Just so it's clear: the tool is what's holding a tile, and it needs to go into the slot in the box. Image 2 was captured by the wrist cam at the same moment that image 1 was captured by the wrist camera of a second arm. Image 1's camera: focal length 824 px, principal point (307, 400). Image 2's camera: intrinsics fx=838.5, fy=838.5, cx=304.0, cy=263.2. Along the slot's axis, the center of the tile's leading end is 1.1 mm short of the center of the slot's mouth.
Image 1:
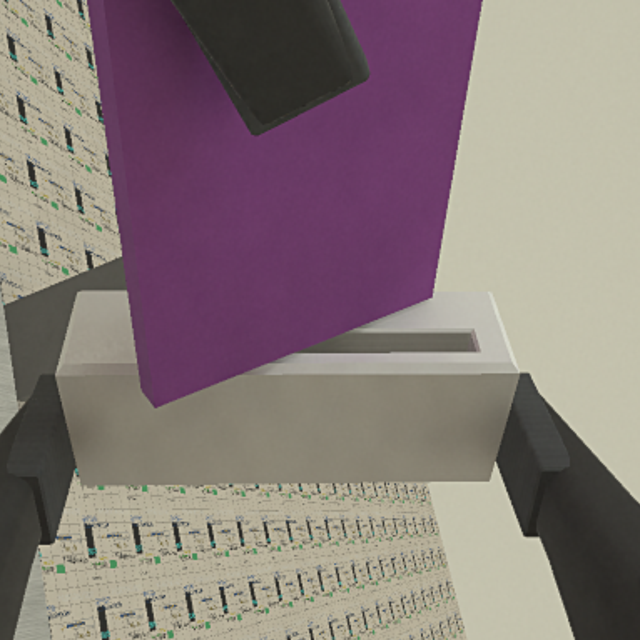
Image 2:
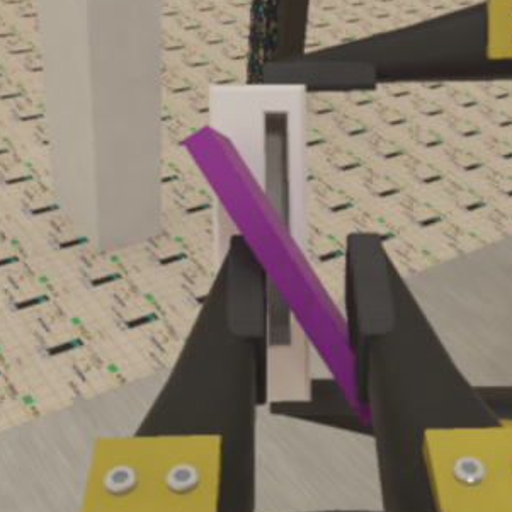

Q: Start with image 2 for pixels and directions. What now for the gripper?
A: Turn the tile 31° clockwise, as seen from its tail end. Shift the tile 1.6 mm to the left and 2.9 mm toward the top of the picture. Then push it straight in.
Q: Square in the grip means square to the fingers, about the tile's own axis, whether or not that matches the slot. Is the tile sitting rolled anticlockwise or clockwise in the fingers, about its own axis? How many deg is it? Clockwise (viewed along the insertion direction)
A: 31° anticlockwise
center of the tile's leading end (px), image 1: (297, 341)
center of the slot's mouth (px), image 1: (312, 340)
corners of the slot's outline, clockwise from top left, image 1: (148, 330), (471, 330), (477, 350), (145, 351)
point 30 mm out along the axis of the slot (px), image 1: (319, 205)
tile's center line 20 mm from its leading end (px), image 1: (300, 253)
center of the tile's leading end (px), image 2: (284, 242)
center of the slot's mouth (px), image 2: (278, 231)
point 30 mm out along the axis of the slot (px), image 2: (279, 241)
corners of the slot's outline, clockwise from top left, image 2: (264, 113), (287, 113), (291, 345), (268, 346)
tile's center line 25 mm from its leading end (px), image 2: (284, 251)
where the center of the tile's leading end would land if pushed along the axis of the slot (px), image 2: (283, 242)
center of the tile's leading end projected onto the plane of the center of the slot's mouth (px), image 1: (297, 345)
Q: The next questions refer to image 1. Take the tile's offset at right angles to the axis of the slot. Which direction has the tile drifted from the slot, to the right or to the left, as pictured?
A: It has drifted to the left.
